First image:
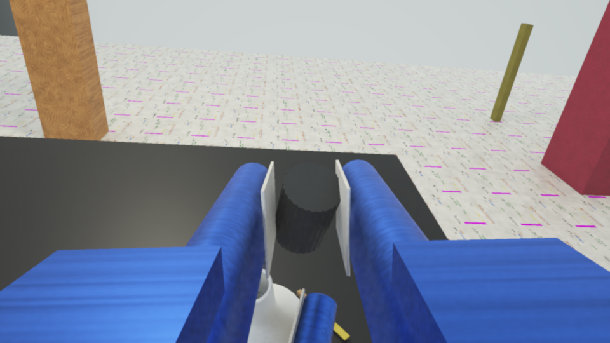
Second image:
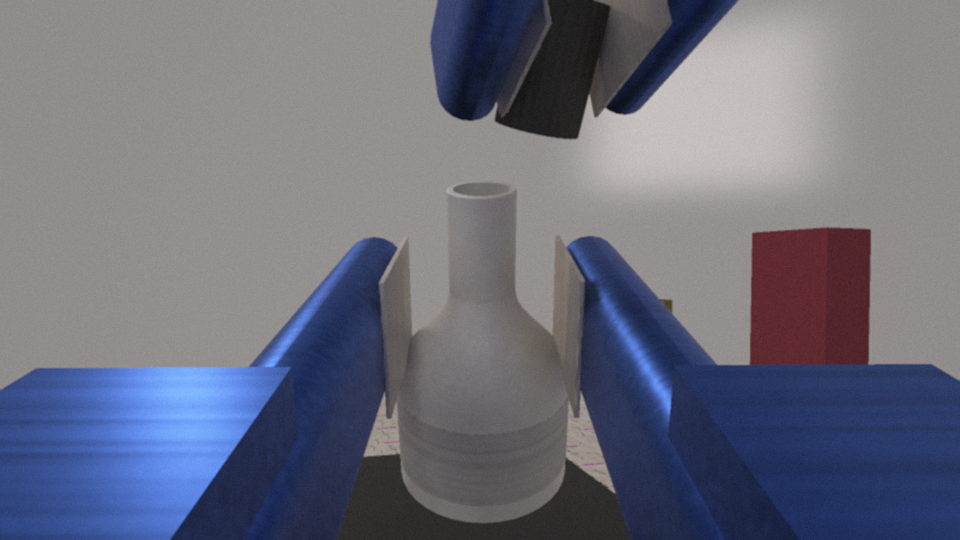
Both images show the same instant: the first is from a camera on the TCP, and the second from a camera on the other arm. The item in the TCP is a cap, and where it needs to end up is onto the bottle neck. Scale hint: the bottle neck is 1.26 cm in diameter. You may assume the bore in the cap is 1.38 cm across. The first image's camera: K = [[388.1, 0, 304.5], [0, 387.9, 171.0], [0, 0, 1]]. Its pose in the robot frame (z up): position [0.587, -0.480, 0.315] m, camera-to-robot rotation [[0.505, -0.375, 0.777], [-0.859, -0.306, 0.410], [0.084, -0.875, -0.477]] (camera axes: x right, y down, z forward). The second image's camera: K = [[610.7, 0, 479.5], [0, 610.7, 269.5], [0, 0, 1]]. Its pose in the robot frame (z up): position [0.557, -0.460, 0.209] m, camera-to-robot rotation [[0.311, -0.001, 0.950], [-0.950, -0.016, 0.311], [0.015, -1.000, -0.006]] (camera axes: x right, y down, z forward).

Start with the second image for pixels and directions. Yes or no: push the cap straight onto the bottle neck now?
No. Swing the cap's tail end 11 deg to the left, pivoting on its leading end. Move the cap 10 mm to the left and 19 mm nearer to the camera. Then push it straight on.
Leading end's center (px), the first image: [299, 230]
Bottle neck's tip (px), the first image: [252, 284]
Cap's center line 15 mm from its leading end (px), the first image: [307, 204]
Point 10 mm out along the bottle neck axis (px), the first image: [248, 269]
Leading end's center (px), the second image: [536, 128]
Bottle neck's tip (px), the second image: [481, 188]
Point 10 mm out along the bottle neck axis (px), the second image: [481, 132]
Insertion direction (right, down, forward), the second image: [0.01, 0.93, 0.36]
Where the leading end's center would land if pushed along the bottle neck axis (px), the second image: [535, 167]
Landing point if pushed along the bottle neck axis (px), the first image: [299, 242]

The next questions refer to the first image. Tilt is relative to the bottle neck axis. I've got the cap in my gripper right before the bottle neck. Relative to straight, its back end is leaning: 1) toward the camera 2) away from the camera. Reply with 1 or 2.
1

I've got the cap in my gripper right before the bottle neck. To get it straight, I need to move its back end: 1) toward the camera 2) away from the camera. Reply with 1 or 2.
2
